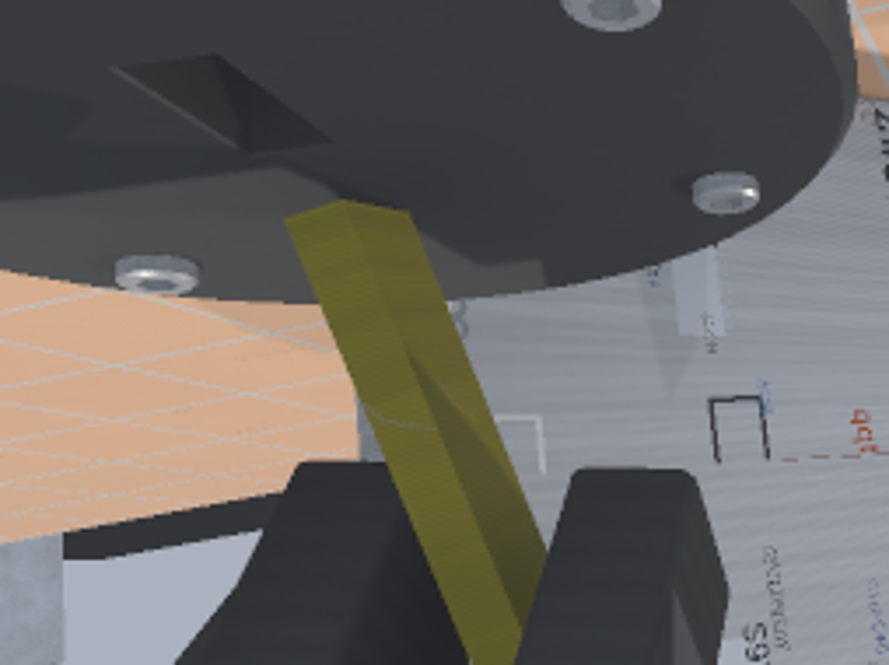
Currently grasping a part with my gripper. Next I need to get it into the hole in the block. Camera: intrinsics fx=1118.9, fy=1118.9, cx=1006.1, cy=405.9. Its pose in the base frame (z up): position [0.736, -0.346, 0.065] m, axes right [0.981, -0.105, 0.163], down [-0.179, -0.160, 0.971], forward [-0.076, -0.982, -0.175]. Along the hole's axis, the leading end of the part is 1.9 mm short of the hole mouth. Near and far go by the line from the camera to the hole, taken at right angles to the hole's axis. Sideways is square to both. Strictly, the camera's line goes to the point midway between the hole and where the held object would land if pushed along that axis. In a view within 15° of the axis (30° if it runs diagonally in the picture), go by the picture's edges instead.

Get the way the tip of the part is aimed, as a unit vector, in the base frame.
[-0.15, 0.30, -0.94]
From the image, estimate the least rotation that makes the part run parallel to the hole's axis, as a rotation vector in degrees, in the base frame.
[-18, -9, 0]
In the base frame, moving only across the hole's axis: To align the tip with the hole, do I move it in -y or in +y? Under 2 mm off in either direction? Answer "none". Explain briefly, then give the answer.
Move right ≈ -5.9 mm, along [0.80, -0.60, 0.00]
Move away from the camera ≈ -10.8 mm, along [-0.60, -0.80, 0.00]
y: -5.9 × -0.6 + -10.8 × -0.8 = 12.2 mm
Answer: +y
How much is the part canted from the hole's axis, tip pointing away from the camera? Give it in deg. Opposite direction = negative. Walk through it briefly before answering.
If it were straight, the part would be seen about 68° from end-on
It's seen about 78° from end-on
Its tail end leans 78 - 68 = 10° away from the camera, so its tip points towards the camera
Answer: -10
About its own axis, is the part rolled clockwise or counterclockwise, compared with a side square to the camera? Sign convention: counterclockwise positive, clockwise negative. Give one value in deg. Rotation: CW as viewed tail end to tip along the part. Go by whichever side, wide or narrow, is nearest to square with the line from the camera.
+22
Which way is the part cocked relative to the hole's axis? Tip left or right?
Left
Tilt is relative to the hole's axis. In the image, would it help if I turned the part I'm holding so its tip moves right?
Yes
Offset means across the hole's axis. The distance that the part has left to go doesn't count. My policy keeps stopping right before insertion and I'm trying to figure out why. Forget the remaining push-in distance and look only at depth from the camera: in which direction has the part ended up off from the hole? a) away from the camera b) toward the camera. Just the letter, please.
a
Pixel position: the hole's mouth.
(235, 110)
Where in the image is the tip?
(350, 215)
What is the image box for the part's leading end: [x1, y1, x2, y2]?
[283, 199, 409, 229]
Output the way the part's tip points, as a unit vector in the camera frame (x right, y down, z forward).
[-0.33, -0.94, -0.12]
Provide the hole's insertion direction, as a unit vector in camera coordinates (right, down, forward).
[-0.16, -0.97, 0.18]
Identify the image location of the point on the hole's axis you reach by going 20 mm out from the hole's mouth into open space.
(250, 443)
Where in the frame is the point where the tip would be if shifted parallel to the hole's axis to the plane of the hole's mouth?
(348, 189)
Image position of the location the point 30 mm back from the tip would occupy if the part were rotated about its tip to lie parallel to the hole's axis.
(378, 653)
